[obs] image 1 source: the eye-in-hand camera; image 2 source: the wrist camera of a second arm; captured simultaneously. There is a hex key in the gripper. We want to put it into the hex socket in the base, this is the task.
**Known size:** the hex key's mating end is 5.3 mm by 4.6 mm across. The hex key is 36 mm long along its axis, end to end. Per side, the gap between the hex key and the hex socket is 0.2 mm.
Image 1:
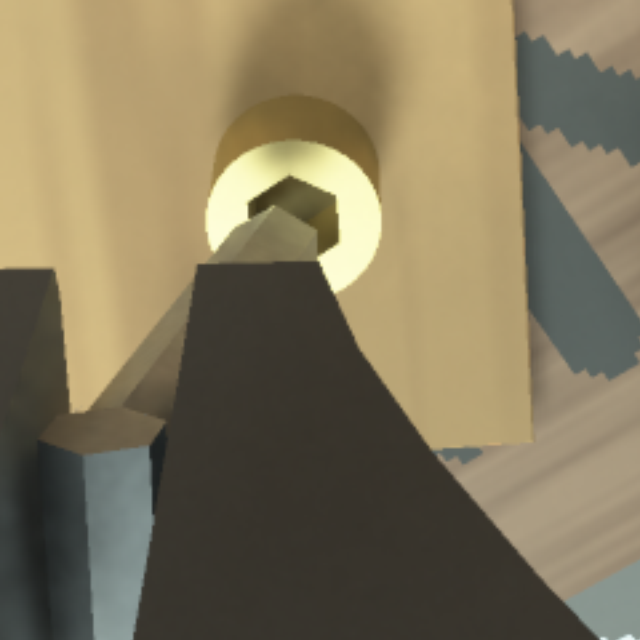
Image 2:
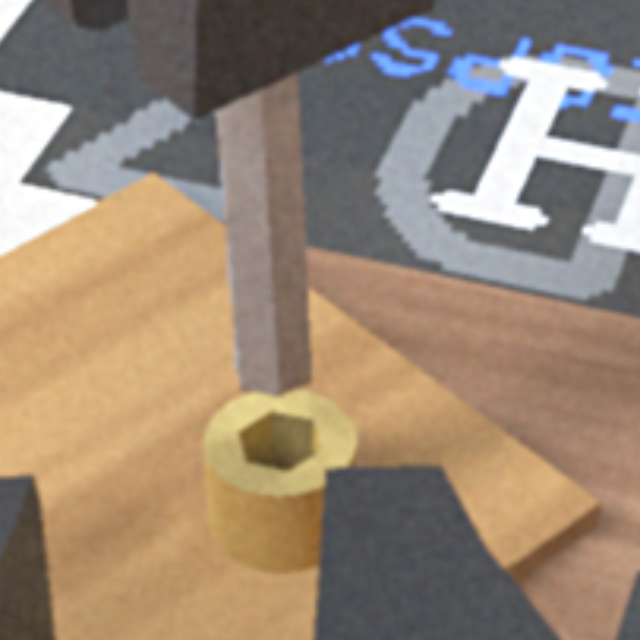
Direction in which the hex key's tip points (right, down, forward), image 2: [0.03, 0.82, 0.58]
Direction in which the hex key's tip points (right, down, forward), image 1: [0.19, -0.33, 0.93]
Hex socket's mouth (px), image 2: (279, 440)
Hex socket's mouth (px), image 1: (293, 222)
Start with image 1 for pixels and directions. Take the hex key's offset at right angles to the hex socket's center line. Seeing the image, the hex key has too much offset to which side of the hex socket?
The left
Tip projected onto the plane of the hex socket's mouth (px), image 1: (279, 217)
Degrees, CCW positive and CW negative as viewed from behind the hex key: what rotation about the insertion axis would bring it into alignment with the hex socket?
3°
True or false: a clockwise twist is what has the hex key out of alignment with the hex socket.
True
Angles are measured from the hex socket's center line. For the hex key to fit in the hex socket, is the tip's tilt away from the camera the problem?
Yes
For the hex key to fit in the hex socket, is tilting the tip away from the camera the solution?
No
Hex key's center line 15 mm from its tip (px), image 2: (260, 160)
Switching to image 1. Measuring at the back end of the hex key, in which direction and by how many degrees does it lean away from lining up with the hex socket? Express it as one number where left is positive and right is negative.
+11°
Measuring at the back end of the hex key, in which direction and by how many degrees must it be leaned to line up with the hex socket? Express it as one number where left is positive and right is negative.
-11°
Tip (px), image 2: (274, 379)
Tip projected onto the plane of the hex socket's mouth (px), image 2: (276, 431)
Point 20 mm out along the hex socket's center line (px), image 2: (268, 194)
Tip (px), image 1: (277, 250)
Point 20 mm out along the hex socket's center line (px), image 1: (285, 385)
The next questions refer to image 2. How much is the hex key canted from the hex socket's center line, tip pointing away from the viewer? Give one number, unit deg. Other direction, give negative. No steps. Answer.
-12
